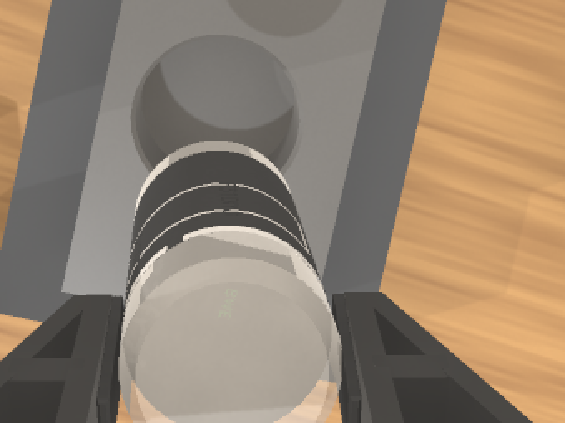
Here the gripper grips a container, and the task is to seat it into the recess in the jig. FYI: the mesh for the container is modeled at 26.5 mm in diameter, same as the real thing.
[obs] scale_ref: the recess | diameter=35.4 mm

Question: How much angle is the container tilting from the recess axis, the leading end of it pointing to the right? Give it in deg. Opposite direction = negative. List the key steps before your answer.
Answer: Leading end at (214, 214)
30 mm back along its center line: (223, 298)
If it were straight, that would be at (212, 299)
The difference has a component of 11.4 px to the right
At about 7.37 px/mm, that's 11.4 / 7.37 = 1.5 mm
Its back end leans asin(1.5 / 30) = 3° that way, so its leading end points to the left
Final answer: -3

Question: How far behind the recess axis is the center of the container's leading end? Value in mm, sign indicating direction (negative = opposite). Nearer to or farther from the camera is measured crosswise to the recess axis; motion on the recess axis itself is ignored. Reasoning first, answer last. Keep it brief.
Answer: Leading end at (214, 214), recess at (217, 120)
Gap along the axis ≈ 44.7 mm
Pushed straight in, it lands at (216, 134)
Its miss has a component of 13.8 px away from the viewer
Scale that way ≈ 4.57 px/mm
Offset = 13.8 / 4.57 = 3.0 mm
Final answer: 3.0

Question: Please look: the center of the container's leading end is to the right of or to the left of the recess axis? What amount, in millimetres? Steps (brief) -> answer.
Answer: Leading end at (214, 214), recess at (217, 120)
Gap along the axis ≈ 44.7 mm
Pushed straight in, it lands at (216, 134)
Its miss has a component of 0.7 px to the left
Scale that way ≈ 4.66 px/mm
Offset = 0.7 / 4.66 = 0.2 mm
Final answer: Left, 0.2 mm
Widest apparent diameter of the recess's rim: 164 px
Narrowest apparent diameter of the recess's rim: 160 px
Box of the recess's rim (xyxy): [135, 39, 299, 200]
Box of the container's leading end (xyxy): [147, 149, 280, 278]
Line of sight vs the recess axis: 16 degrees
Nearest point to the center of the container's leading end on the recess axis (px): (215, 196)
